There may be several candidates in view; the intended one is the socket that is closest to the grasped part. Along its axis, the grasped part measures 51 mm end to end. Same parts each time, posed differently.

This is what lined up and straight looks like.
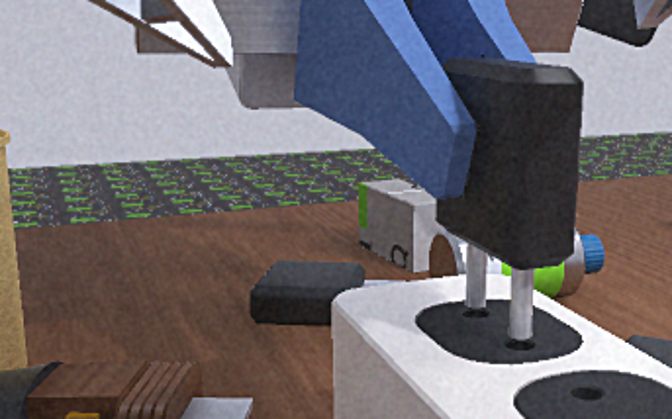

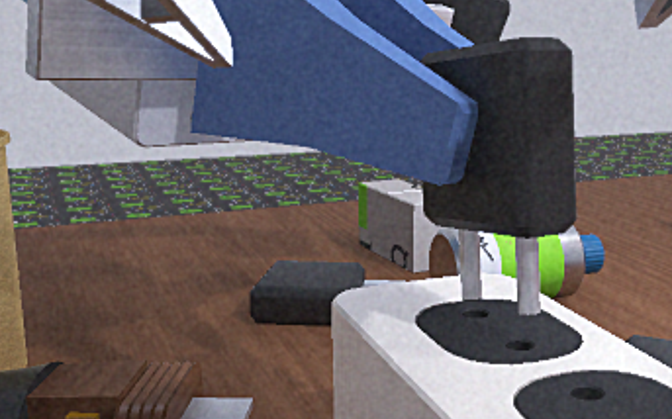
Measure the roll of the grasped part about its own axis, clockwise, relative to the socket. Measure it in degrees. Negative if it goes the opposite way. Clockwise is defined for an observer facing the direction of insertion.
-9
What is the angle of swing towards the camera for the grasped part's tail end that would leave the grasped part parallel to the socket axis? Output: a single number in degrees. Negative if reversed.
7
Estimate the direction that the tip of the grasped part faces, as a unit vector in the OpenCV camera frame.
[0.05, 0.99, 0.15]

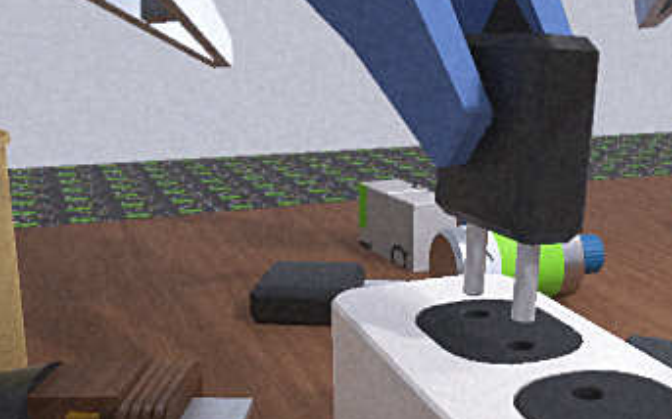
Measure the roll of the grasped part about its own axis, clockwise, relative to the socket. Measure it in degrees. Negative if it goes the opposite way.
-2
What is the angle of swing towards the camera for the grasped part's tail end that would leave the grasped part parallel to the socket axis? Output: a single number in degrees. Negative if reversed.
3
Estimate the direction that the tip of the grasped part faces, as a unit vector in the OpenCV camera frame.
[-0.06, 0.98, 0.21]

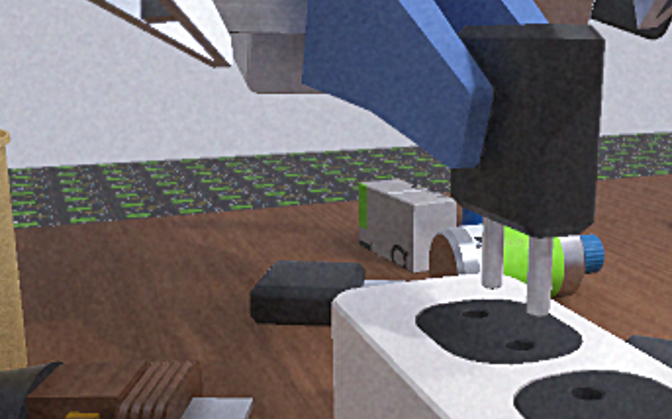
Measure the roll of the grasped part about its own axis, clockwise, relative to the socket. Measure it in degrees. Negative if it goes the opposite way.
1
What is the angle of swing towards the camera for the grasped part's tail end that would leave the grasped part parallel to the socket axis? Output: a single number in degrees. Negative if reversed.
2
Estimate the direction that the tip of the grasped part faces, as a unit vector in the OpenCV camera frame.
[-0.02, 0.97, 0.23]

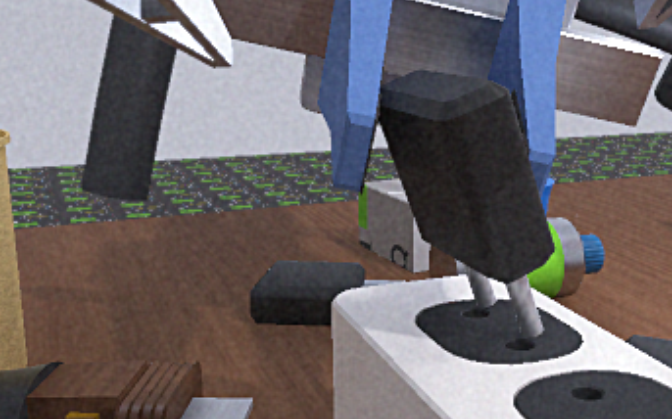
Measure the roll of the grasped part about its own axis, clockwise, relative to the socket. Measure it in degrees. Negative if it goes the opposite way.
-1
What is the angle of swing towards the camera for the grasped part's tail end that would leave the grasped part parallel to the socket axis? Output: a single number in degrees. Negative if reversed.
-11
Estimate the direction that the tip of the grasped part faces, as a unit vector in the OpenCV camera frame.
[0.30, 0.86, 0.40]

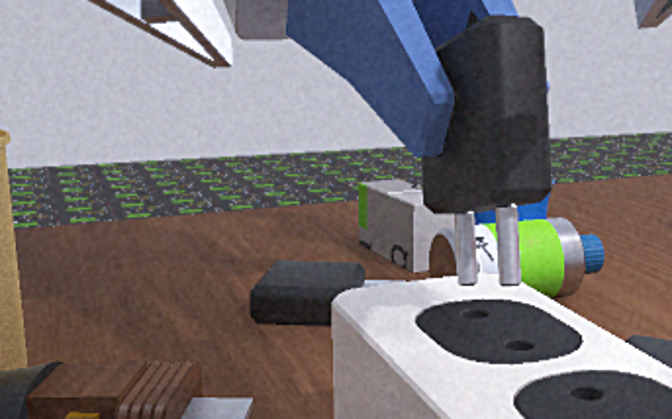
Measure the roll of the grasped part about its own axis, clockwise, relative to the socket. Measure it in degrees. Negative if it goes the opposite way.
0
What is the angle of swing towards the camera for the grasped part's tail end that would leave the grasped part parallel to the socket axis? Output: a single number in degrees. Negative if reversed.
16
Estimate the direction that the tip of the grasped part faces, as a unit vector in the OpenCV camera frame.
[0.05, 1.00, -0.01]

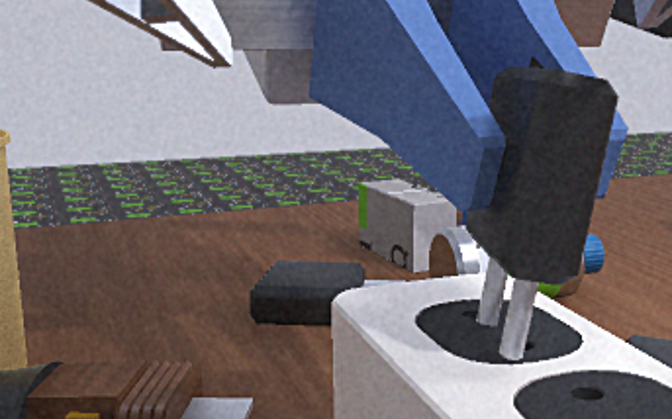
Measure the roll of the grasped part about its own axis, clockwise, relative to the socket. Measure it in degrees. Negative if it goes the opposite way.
14
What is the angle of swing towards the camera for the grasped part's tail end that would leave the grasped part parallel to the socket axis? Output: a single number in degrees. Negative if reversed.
5
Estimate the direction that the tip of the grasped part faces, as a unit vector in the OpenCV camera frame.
[-0.19, 0.96, 0.19]

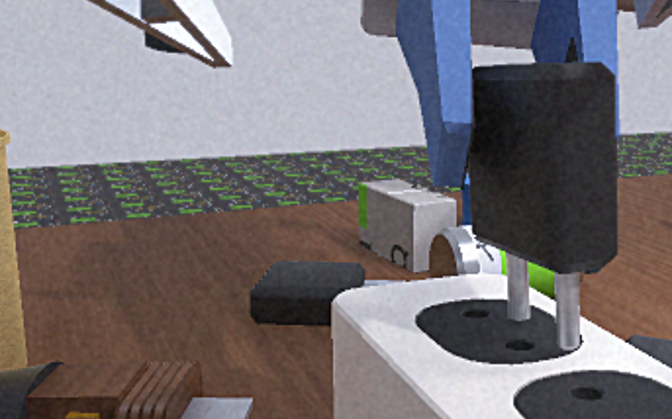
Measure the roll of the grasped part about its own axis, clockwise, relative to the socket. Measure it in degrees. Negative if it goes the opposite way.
1
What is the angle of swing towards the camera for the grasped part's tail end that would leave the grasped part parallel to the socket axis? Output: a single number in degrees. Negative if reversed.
2
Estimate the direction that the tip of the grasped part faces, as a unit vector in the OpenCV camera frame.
[0.06, 0.97, 0.23]
